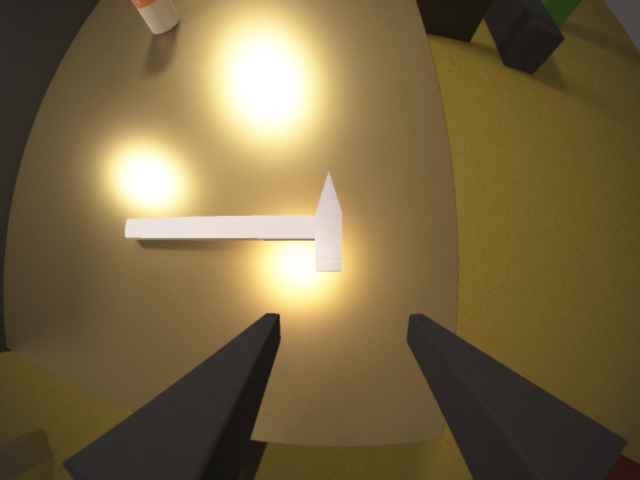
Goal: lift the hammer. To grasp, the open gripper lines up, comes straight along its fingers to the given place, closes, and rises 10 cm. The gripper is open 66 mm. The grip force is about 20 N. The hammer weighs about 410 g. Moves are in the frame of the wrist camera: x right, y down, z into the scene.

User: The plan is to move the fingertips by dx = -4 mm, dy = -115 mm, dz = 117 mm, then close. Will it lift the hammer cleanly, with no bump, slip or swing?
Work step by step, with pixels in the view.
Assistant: Open fingertips: (293, 164) and (364, 164)
Their height above the table: 37 mm
Way in: clear.
Between the pads: nothing. They close 11 mm short of it.
Answer: No.

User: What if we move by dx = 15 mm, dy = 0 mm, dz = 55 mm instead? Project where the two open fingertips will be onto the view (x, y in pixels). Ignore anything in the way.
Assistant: (312, 303) and (404, 303)

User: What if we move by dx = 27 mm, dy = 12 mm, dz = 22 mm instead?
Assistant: (331, 334) and (437, 331)

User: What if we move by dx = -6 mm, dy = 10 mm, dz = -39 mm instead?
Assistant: (253, 378) and (420, 378)

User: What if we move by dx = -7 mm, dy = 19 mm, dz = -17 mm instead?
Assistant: (261, 374) and (400, 375)

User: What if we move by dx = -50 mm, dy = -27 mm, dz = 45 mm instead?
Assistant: (217, 266) and (313, 269)

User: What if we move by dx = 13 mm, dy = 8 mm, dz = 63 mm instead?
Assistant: (309, 311) and (398, 311)

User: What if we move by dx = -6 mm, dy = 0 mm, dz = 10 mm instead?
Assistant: (272, 321) and (392, 322)

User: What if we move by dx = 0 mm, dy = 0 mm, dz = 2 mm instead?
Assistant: (281, 325) and (406, 326)
